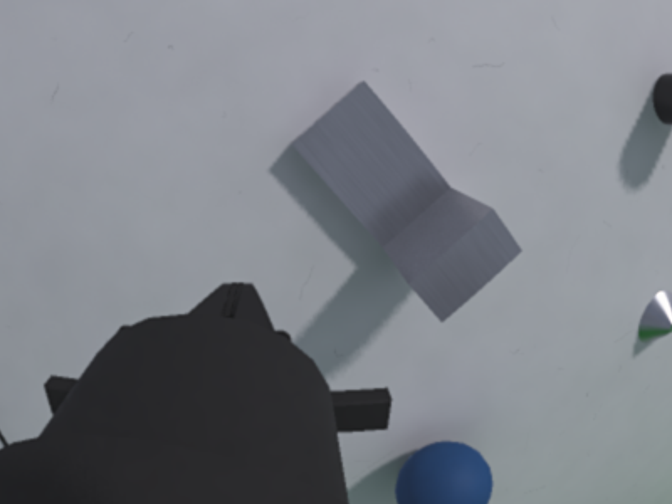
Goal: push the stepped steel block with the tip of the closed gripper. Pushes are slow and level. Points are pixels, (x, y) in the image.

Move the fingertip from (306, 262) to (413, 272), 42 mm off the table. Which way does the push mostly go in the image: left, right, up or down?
right

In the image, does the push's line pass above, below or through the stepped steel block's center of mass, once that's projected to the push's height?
Below it

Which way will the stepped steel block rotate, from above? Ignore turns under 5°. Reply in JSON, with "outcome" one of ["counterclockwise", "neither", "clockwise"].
{"outcome": "counterclockwise"}
